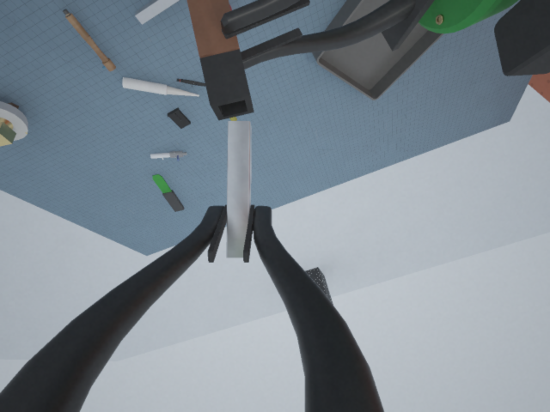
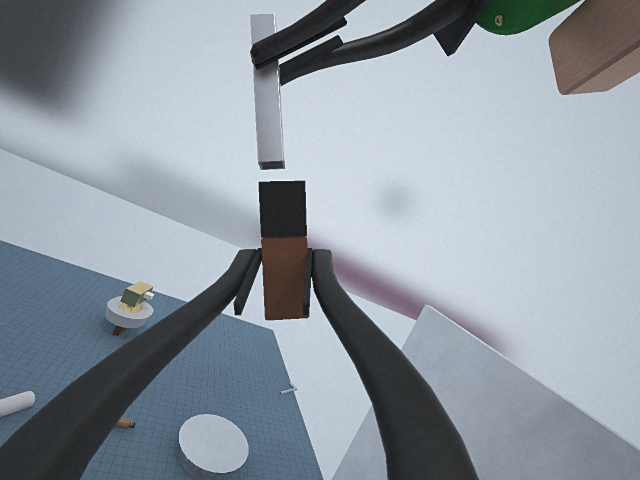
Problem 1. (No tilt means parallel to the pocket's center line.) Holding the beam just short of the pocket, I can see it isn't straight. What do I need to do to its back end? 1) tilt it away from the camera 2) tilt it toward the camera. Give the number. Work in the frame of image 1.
2
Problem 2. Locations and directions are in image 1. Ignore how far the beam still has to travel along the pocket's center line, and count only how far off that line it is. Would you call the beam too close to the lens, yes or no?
No
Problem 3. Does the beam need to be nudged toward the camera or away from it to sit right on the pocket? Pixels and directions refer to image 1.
Toward it
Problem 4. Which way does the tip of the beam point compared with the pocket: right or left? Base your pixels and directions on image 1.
Right
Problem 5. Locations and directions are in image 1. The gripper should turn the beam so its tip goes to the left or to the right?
So the tip goes to the left.
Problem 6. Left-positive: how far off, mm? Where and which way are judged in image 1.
-1.3 mm
